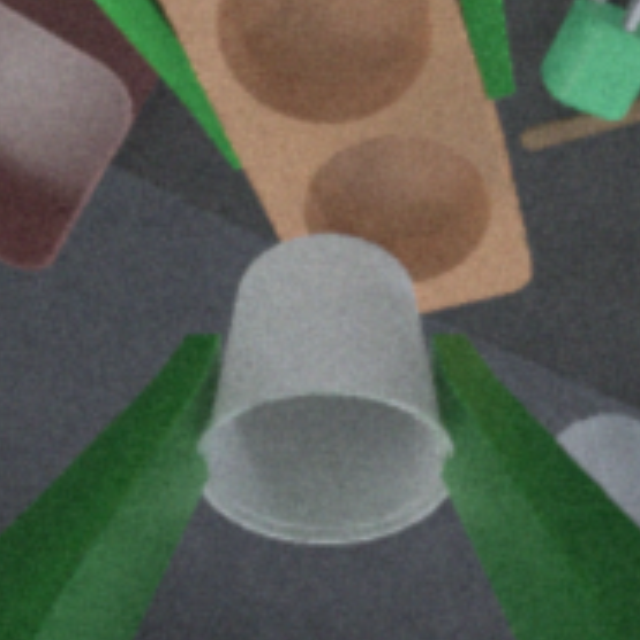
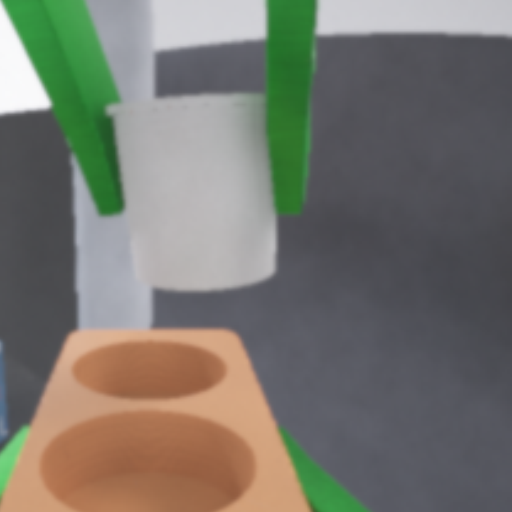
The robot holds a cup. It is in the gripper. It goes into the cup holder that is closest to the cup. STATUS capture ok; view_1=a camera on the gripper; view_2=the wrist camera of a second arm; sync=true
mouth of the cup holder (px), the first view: (397, 215)
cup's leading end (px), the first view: (326, 305)
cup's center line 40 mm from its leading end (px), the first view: (325, 471)
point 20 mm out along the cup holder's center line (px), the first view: (397, 277)
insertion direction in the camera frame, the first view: [0.07, -0.57, 0.82]
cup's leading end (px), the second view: (204, 270)
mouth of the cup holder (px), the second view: (149, 366)
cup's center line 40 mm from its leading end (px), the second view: (194, 104)
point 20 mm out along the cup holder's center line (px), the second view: (149, 292)
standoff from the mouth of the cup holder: 26 mm
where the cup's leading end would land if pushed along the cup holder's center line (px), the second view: (202, 370)
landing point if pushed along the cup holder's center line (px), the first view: (333, 220)

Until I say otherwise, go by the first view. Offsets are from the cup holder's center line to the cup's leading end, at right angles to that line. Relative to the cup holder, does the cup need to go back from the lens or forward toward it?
Forward toward the lens, 2 mm.

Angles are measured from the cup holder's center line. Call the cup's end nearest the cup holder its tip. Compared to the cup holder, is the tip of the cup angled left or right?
Left.

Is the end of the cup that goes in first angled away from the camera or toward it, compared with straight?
away

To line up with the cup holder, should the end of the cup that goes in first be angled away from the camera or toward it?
toward

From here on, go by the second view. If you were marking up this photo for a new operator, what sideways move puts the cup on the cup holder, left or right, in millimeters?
Left, 14 mm

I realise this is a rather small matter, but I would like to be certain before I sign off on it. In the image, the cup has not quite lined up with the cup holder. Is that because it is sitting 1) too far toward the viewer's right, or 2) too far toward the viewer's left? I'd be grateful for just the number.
1
